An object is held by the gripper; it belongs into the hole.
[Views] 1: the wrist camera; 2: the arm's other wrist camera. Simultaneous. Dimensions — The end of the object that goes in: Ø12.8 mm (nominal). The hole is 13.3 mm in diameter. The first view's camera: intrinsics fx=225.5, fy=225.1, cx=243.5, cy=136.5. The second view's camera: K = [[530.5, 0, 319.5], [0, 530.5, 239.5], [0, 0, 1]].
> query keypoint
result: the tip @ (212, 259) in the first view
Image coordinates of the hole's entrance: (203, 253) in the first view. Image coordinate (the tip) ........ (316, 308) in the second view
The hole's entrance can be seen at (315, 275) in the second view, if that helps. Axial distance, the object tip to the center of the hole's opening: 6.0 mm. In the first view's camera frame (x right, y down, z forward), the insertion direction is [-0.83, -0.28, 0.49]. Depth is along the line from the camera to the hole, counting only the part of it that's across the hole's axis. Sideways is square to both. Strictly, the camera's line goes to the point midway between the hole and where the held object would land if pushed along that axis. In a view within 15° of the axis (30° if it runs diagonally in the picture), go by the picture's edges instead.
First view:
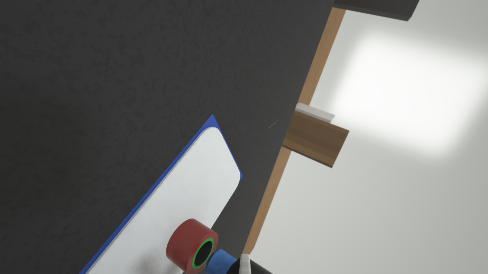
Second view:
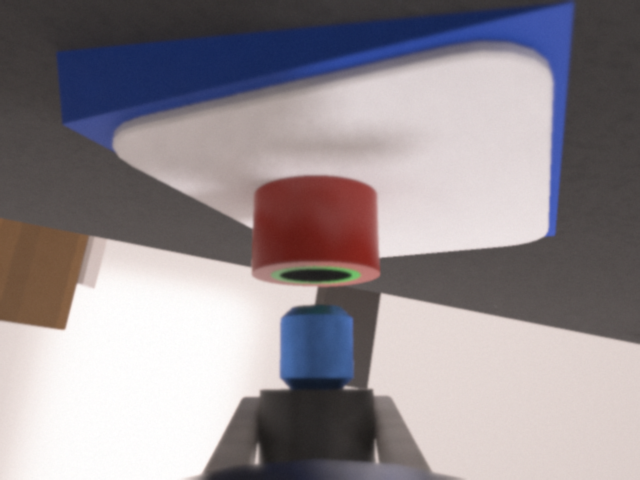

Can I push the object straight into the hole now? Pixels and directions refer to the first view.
Yes. It's lined up and straight, so push it straight in.
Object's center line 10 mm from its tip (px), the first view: (227, 271)
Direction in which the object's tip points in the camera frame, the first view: [-0.83, -0.28, 0.49]
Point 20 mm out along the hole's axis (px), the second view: (315, 389)
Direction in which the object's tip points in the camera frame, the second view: [-0.01, -0.97, 0.26]
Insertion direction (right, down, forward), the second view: [0.00, -0.97, 0.26]
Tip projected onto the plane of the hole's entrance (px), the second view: (316, 275)
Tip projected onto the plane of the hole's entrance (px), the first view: (203, 253)
